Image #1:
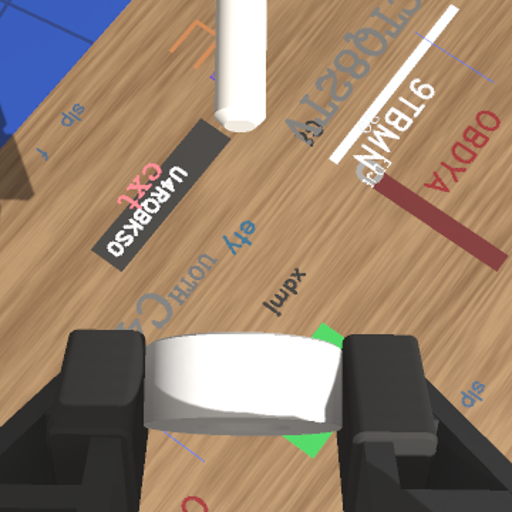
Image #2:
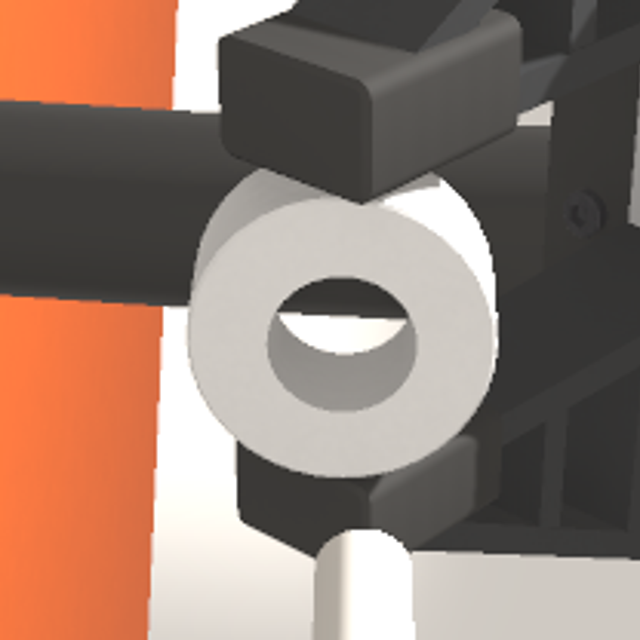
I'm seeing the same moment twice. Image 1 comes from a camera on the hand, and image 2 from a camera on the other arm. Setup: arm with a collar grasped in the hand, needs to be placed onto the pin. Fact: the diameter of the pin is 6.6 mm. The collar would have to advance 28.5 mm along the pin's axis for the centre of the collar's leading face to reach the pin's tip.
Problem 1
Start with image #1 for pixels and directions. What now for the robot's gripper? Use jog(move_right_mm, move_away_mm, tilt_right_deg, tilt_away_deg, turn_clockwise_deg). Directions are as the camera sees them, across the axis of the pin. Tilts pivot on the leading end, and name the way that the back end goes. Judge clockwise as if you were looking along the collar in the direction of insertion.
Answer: jog(-0.9, -1.6, 0, 1, 0)
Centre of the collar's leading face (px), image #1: [244, 349]
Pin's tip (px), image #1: [239, 126]
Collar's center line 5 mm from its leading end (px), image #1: [243, 389]
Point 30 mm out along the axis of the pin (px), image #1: [236, 359]
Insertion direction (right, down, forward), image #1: [0.01, -0.99, 0.14]
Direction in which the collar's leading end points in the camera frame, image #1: [0.01, -0.99, 0.15]
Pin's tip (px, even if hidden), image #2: [363, 559]
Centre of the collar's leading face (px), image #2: [341, 346]
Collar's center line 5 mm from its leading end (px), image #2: [343, 316]
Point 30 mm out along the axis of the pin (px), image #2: [363, 347]
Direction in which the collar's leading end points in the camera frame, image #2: [-0.01, 0.65, -0.76]
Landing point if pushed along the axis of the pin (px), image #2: [338, 548]
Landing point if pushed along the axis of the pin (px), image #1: [246, 131]
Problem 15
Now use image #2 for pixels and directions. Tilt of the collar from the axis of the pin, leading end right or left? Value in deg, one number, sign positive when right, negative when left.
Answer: -1
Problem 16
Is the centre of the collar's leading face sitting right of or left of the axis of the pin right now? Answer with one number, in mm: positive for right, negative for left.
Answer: -1.7
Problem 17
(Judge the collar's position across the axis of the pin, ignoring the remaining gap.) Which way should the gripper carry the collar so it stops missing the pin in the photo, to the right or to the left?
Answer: It should carry it to the right.
